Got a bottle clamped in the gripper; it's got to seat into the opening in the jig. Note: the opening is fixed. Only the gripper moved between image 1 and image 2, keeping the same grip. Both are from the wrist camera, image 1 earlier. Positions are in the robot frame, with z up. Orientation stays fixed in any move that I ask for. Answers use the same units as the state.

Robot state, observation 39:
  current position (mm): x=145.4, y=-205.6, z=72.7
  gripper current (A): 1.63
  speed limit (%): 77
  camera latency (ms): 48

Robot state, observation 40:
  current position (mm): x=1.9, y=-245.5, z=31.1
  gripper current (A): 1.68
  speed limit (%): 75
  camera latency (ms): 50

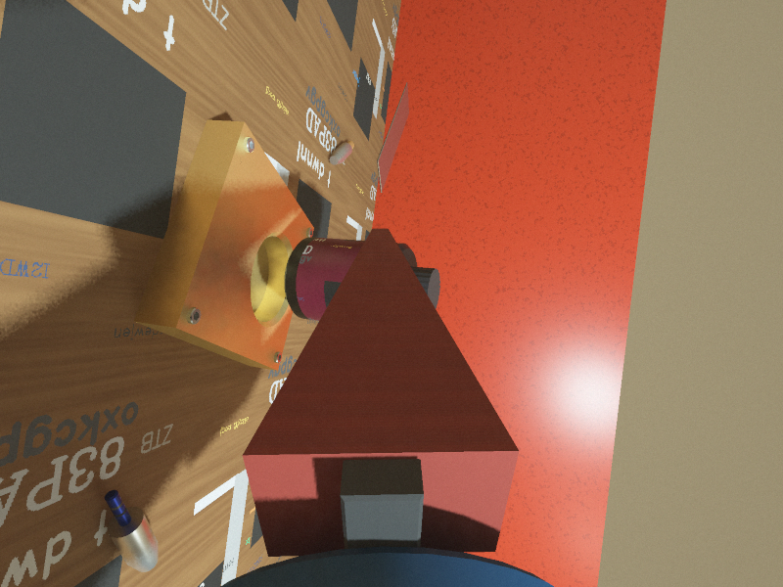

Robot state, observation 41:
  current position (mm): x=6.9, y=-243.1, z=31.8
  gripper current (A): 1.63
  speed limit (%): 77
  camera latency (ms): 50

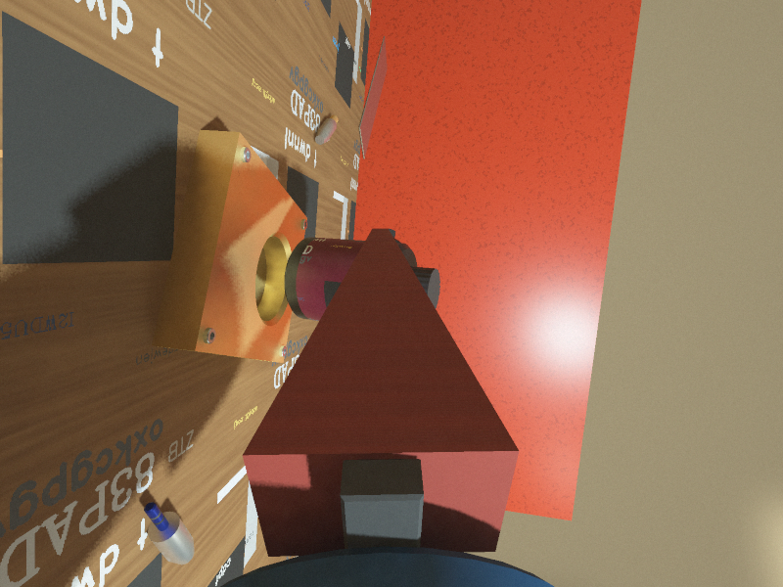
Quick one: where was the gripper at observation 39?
x=145.4, y=-205.6, z=72.7
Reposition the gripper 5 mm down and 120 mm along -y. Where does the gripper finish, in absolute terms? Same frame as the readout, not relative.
x=6.9, y=-363.1, z=26.8
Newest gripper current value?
1.63 A
